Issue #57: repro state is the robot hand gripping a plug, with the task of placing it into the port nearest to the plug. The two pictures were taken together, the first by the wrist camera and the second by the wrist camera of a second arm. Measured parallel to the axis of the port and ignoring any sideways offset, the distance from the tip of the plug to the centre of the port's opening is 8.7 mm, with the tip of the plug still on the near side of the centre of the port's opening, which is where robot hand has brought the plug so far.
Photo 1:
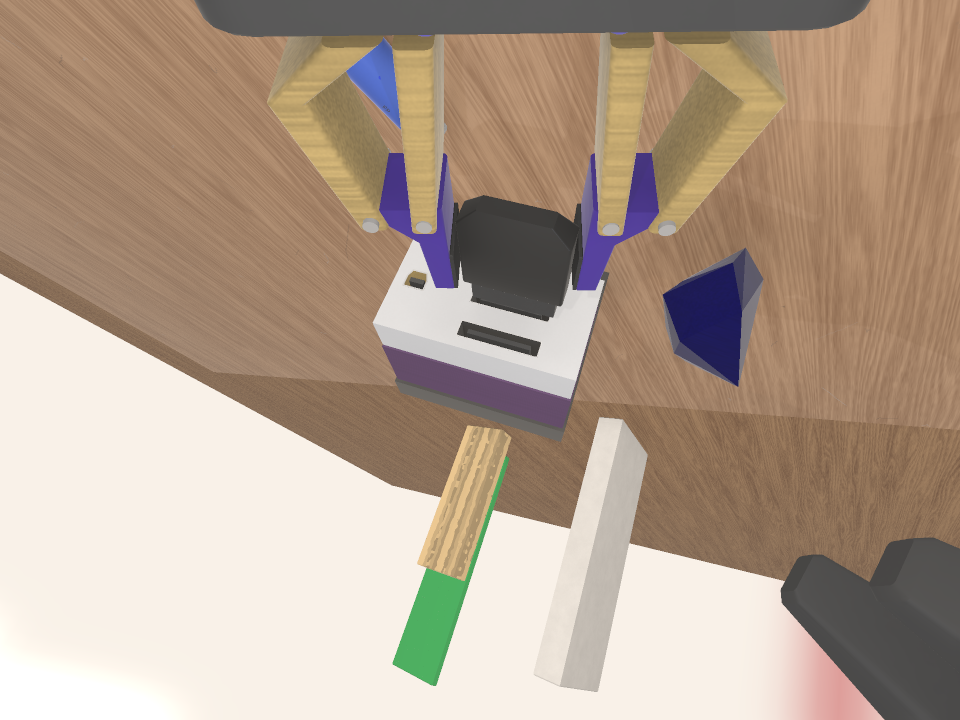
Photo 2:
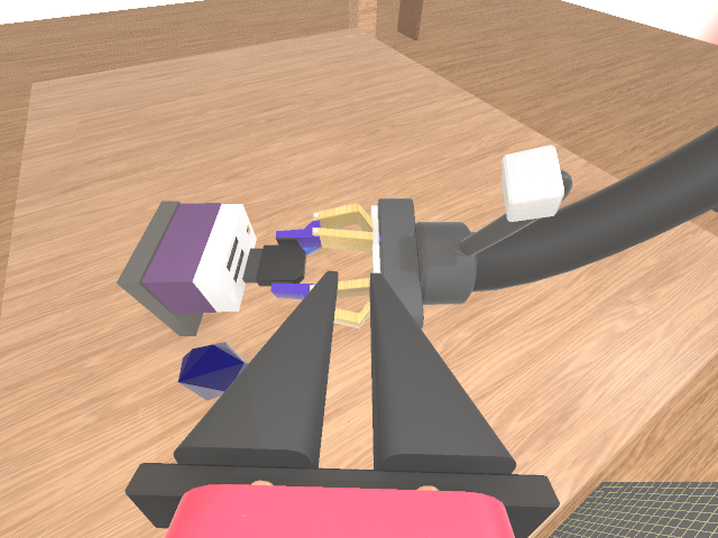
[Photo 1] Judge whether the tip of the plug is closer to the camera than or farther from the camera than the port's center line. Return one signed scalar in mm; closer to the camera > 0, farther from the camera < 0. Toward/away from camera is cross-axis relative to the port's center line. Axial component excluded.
4

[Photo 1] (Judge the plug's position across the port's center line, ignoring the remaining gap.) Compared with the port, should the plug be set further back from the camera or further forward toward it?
Further back
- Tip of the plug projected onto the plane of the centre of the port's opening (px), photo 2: [237, 265]
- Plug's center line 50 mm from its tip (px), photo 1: [517, 211]
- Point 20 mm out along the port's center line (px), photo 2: [261, 265]
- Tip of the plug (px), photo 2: [247, 265]
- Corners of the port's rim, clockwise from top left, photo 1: [475, 287], [552, 308], [548, 322], [470, 301]

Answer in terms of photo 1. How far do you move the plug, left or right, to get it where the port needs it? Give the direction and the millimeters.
1 mm left

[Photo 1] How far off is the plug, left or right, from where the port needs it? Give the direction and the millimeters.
1 mm right
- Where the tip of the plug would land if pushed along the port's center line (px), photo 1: [514, 312]

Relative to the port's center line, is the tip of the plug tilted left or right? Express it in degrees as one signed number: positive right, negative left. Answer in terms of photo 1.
0
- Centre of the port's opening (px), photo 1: [511, 304]

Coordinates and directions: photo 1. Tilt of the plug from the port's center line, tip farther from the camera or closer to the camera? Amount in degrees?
0 degrees
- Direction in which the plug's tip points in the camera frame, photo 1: [0.04, 0.42, 0.91]
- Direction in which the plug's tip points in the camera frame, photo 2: [-1.00, 0.01, -0.02]
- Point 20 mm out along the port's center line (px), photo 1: [511, 276]
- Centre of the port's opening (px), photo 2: [239, 265]
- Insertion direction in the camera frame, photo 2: [-1.00, 0.01, -0.02]
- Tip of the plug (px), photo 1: [514, 300]

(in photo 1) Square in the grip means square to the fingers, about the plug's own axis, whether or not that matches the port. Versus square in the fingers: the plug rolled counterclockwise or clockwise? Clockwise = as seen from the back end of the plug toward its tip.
Clockwise
